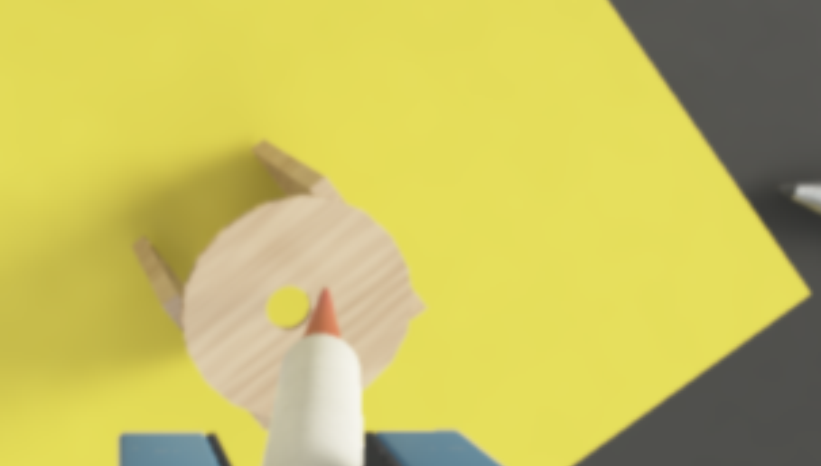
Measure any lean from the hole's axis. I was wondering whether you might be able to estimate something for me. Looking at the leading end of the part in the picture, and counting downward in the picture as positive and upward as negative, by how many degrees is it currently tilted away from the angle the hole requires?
+2°
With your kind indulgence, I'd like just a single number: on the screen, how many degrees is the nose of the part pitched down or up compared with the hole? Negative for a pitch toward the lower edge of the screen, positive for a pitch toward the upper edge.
-2°
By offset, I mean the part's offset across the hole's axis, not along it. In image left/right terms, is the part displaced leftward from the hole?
No
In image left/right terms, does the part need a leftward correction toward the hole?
Yes
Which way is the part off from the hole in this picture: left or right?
right
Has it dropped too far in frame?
No
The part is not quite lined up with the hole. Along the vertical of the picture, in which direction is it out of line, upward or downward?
Upward
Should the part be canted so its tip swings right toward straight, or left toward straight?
Left
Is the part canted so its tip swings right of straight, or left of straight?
Right
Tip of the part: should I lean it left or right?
Left.
